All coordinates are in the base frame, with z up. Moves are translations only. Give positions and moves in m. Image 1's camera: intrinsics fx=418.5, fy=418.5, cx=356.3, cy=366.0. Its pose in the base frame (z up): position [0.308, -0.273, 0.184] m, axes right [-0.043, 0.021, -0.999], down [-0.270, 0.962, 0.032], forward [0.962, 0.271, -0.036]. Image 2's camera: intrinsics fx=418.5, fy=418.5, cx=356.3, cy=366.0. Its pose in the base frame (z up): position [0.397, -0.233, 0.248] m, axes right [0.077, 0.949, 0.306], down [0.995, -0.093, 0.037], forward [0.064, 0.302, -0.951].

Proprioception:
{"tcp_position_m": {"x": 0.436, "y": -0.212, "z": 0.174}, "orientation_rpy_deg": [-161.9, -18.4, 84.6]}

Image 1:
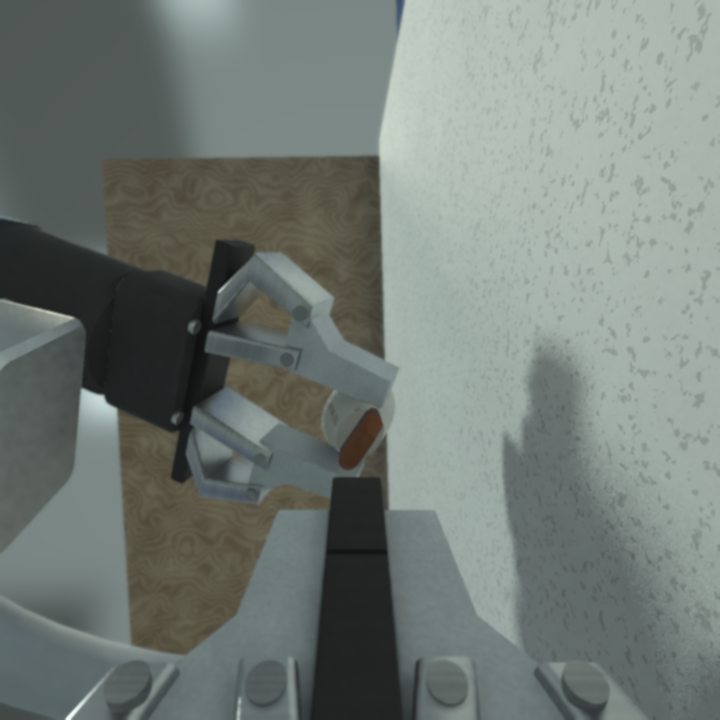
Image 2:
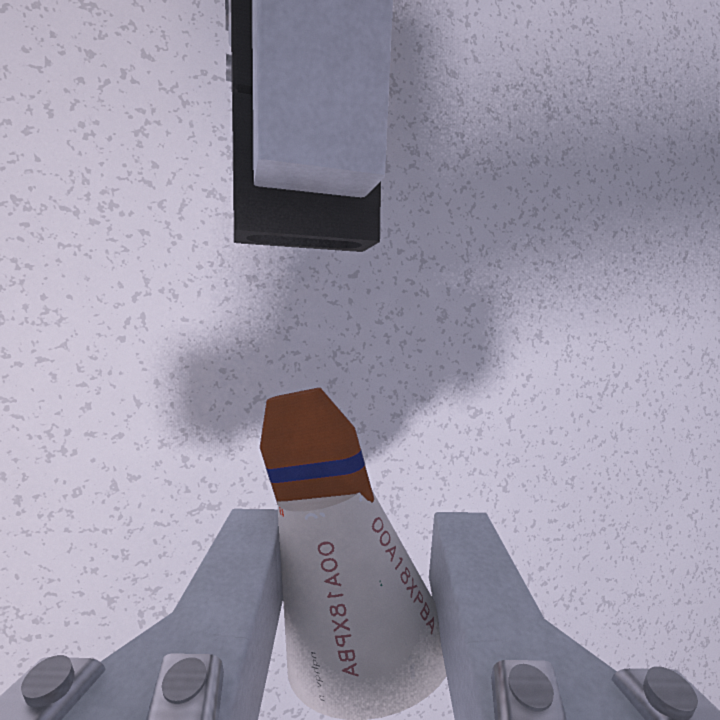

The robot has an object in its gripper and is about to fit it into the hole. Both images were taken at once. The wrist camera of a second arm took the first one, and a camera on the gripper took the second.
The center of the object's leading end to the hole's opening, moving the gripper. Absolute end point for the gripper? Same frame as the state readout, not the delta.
{"x": 0.412, "y": -0.208, "z": 0.176}

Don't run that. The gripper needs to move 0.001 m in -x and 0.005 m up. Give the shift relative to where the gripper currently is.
{"x": -0.001, "y": 0.000, "z": 0.005}
